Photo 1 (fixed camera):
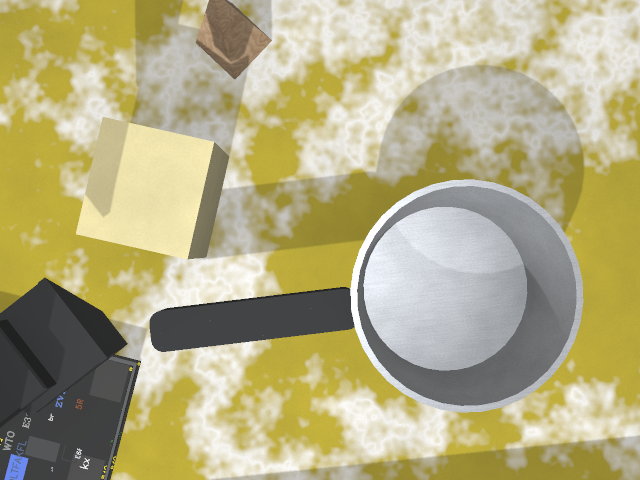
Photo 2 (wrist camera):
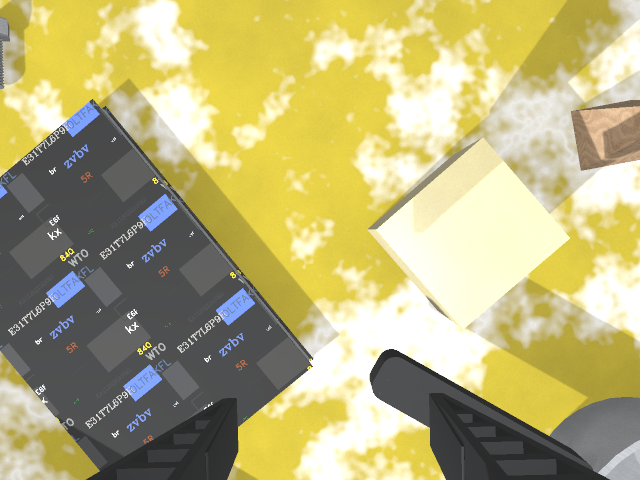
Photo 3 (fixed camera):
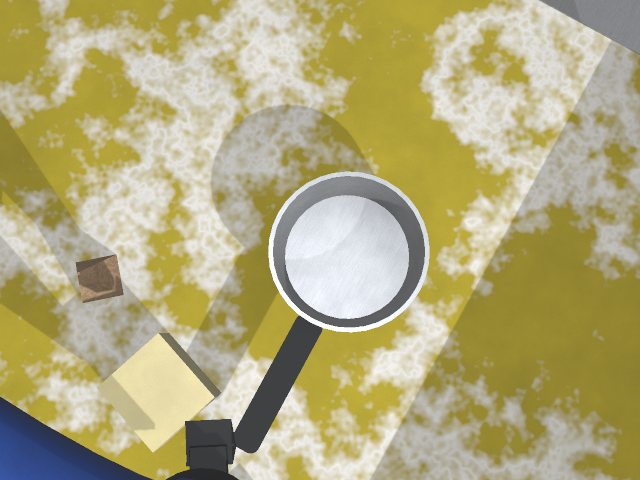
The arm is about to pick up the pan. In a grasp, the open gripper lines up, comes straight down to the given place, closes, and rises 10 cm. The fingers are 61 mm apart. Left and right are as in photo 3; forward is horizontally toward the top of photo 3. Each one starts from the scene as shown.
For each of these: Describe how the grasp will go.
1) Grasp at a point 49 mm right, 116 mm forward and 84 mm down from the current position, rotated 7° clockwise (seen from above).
A finger hits the pan on the way in.
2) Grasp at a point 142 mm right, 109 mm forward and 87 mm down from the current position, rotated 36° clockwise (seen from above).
The fingers miss it, and close on air.
